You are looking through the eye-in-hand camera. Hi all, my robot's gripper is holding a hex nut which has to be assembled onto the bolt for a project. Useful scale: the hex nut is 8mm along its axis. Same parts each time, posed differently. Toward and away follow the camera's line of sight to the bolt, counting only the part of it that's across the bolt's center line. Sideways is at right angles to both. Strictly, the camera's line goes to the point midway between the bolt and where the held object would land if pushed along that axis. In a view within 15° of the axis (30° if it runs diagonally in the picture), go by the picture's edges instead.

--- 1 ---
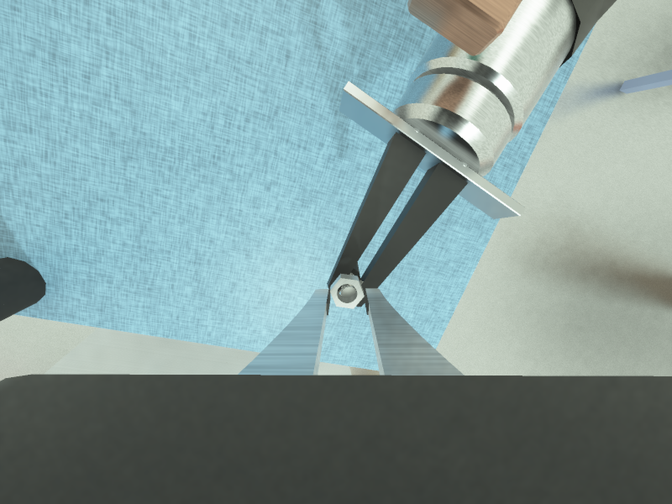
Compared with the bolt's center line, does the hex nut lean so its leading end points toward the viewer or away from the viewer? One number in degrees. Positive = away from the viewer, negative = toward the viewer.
0.0

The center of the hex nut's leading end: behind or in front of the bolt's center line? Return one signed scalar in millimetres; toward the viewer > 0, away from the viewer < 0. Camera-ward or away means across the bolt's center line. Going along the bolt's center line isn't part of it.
4

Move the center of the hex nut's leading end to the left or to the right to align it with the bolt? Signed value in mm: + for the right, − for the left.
1

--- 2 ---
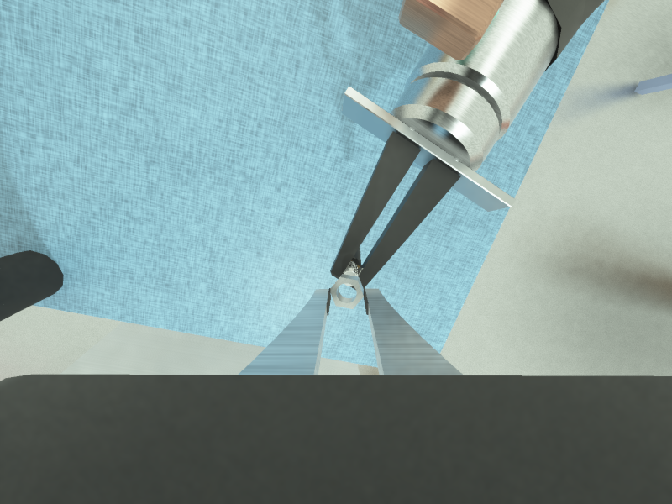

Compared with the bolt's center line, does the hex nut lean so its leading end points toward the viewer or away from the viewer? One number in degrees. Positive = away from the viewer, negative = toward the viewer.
2.5

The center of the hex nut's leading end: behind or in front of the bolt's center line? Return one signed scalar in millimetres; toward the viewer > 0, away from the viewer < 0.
-1

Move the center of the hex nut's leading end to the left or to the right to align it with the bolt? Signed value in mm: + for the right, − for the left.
0

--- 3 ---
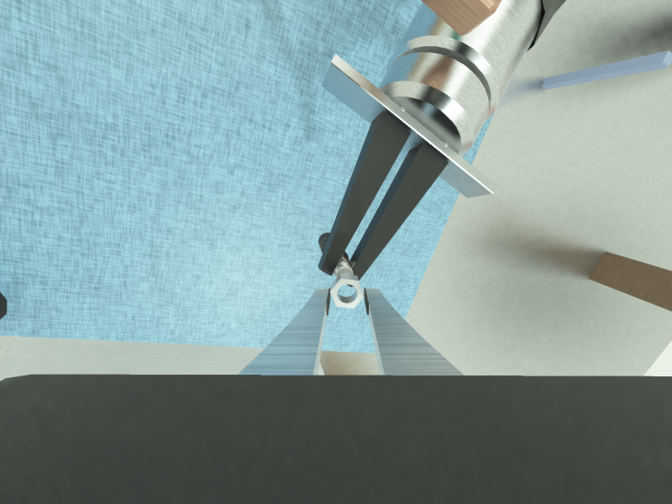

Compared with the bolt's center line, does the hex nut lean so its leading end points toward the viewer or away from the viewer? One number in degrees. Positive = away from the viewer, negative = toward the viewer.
3.2

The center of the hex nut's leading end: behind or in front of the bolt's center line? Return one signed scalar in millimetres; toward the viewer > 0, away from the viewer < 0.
-6

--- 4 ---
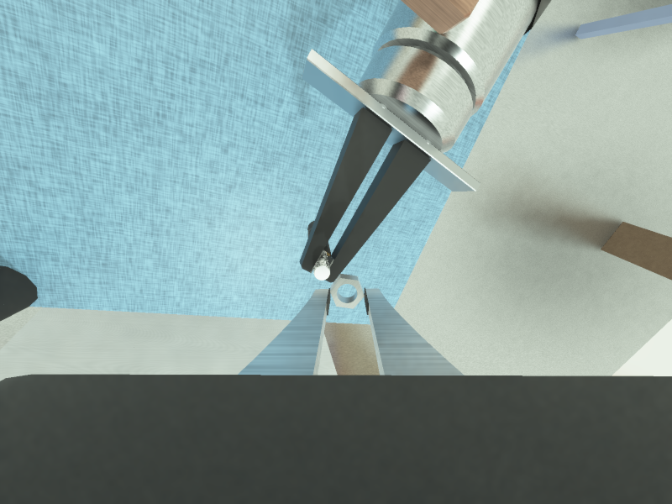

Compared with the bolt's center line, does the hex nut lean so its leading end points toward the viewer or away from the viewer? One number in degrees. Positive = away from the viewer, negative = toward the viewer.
11.3

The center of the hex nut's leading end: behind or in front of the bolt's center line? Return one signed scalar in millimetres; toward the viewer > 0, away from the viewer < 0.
-5

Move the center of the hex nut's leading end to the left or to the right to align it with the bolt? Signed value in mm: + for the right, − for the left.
-12

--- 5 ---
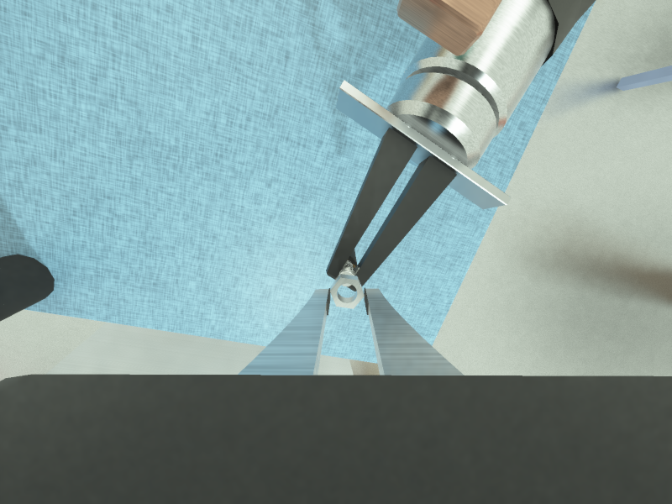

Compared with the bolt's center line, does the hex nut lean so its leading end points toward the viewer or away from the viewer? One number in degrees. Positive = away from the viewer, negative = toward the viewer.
2.6

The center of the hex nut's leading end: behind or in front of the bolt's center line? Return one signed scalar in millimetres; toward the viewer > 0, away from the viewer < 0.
-2

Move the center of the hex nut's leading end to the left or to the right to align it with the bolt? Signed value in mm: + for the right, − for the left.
0

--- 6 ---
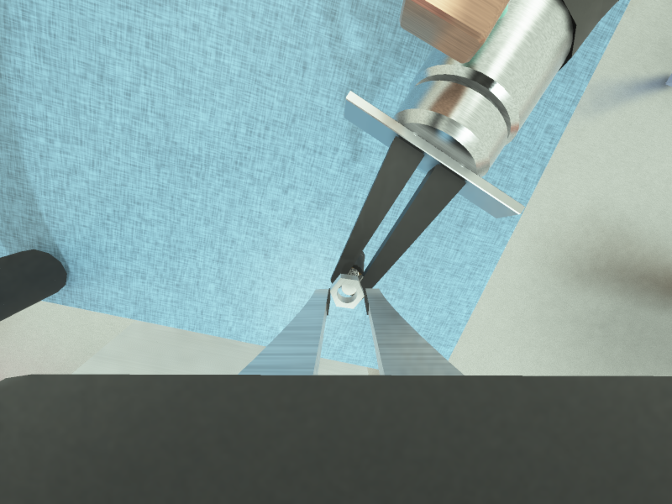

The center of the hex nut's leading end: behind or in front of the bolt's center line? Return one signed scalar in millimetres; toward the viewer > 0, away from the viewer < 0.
3

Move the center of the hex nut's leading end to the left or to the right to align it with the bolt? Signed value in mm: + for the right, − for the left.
1
